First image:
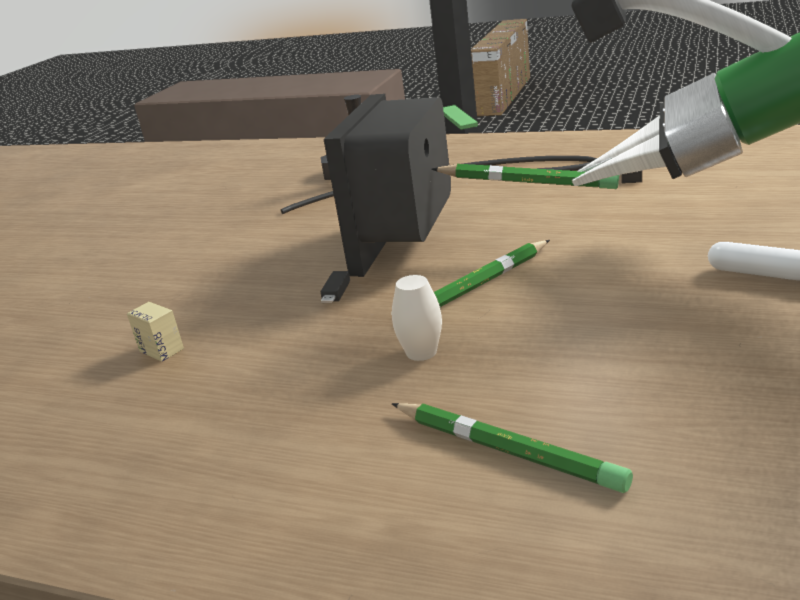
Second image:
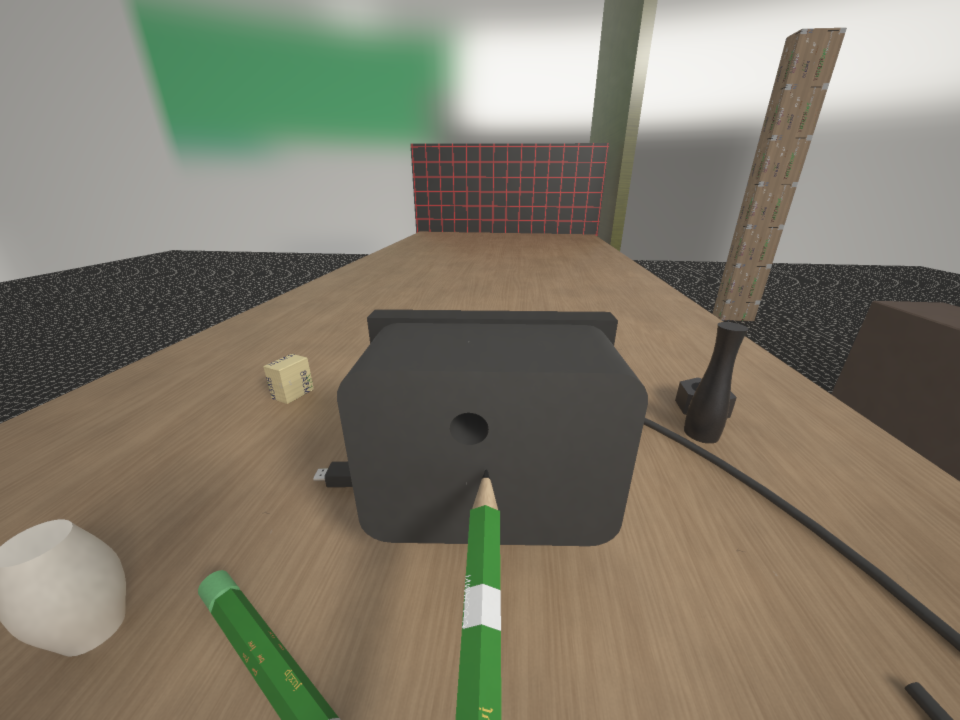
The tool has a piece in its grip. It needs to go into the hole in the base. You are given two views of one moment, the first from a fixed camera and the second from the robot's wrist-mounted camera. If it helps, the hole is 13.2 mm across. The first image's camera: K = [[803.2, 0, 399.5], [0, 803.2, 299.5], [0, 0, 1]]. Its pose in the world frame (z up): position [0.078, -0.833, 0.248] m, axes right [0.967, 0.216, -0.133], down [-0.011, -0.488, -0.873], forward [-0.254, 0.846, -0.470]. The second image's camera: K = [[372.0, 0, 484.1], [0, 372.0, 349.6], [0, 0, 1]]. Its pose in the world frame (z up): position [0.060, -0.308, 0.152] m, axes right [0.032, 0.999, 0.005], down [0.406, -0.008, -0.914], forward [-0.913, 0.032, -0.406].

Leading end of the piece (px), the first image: (431, 169)
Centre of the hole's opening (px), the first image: (426, 147)
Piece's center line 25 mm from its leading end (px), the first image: (466, 171)
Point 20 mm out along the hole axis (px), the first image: (454, 146)
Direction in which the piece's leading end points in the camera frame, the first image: [-0.96, -0.11, 0.26]
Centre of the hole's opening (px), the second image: (469, 429)
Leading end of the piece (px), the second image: (486, 470)
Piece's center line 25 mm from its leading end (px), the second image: (484, 536)
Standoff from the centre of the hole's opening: 0.0002 m
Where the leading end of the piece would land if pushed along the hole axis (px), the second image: (486, 470)
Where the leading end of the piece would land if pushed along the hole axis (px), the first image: (431, 169)

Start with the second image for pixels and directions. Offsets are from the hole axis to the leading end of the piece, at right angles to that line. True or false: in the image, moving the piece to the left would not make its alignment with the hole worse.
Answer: True

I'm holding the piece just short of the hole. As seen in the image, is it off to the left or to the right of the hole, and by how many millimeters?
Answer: To the right, 6.6 mm

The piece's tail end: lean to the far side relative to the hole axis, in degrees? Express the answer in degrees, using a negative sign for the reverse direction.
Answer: 6

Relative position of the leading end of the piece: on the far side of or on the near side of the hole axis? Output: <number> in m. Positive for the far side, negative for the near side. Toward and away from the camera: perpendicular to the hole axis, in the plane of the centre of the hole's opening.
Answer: 0.0173

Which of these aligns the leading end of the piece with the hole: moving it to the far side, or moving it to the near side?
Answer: Near side
